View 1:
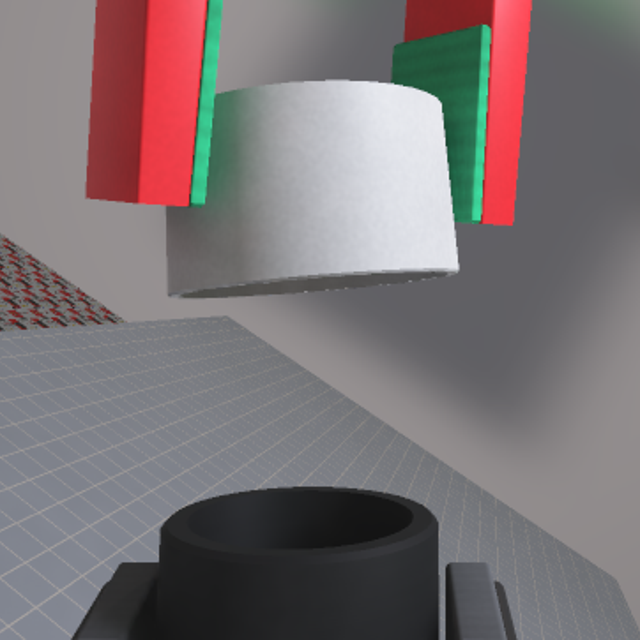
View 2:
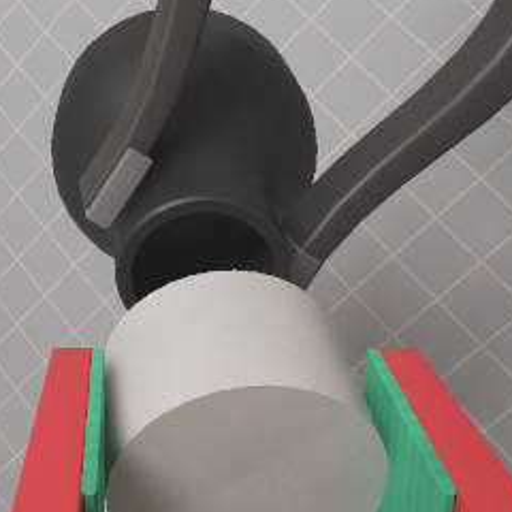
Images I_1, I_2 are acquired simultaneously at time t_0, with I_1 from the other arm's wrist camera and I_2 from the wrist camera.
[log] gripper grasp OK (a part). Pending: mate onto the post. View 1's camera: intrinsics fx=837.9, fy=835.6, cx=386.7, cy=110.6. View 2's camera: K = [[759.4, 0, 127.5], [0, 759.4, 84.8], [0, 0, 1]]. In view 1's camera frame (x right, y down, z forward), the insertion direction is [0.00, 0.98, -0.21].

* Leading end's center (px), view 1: [316, 285]
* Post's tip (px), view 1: [301, 516]
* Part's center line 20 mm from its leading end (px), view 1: [306, 137]
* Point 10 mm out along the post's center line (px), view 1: [303, 432]
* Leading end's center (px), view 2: [220, 365]
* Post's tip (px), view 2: [203, 275]
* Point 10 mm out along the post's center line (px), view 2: [208, 307]
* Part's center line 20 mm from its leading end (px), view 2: [244, 475]
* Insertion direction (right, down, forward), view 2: [0.00, -0.35, 0.94]
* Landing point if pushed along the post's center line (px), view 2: [203, 263]
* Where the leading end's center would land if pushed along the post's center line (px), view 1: [311, 520]

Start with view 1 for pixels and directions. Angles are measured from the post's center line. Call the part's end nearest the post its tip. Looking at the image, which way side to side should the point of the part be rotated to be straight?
Left

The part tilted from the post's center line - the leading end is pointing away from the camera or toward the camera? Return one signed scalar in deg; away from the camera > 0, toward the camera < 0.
-2.2

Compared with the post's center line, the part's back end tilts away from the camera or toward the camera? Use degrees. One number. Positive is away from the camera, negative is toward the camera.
2.2

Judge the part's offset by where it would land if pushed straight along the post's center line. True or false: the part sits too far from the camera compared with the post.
False
